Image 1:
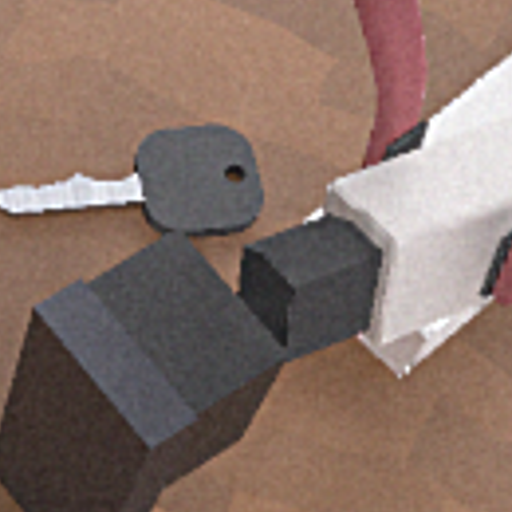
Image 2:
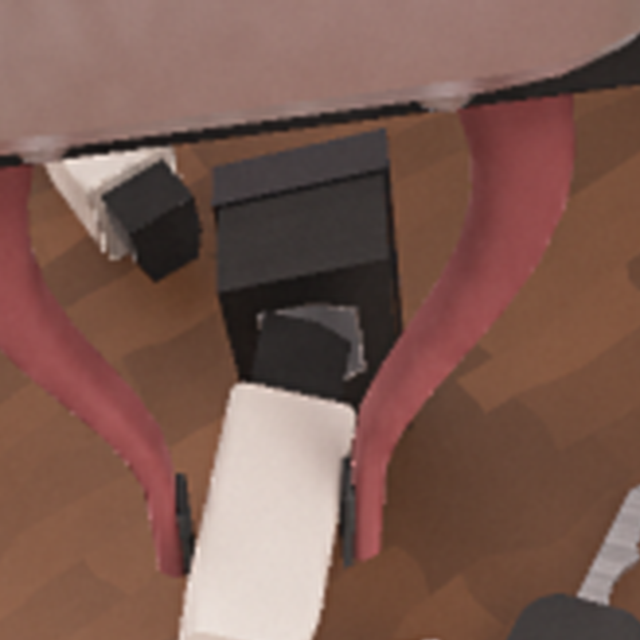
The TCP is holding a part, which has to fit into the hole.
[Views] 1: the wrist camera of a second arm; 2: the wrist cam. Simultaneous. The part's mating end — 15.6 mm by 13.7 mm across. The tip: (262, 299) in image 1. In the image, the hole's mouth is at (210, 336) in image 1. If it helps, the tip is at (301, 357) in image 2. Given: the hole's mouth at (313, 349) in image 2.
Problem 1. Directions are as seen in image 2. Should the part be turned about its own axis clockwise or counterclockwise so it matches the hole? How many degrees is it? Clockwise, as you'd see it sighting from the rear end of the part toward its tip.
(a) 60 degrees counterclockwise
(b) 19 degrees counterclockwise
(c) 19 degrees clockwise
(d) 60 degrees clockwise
b

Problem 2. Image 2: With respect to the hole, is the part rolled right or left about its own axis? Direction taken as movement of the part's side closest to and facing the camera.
Right

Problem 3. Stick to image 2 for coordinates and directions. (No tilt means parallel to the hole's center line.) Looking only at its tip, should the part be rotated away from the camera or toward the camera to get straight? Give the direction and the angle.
Away from the camera, 3°

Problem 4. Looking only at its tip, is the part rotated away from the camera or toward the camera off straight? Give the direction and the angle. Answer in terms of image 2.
Toward the camera, 3°

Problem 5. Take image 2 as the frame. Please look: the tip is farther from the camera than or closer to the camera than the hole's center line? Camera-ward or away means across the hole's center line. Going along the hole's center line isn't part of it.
Closer

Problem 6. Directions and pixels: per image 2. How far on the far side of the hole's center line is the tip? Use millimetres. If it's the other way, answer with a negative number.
-5.5

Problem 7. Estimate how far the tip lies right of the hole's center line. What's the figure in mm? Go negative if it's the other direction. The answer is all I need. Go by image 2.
-1.9

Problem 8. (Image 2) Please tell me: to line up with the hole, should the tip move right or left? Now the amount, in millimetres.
1.9 mm right

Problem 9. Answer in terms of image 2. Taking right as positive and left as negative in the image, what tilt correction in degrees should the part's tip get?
-10°

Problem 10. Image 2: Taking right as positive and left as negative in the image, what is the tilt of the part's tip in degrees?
10°
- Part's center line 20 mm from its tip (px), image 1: (375, 256)
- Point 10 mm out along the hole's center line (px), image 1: (260, 305)
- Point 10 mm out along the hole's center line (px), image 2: (314, 396)
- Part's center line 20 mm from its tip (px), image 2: (279, 464)
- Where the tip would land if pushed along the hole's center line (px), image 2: (300, 321)
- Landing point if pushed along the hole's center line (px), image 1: (224, 324)

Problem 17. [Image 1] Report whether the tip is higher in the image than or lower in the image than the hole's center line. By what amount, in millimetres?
0.5 mm higher

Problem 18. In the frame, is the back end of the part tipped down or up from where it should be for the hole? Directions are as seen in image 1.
down

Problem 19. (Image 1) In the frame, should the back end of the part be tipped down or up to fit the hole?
up
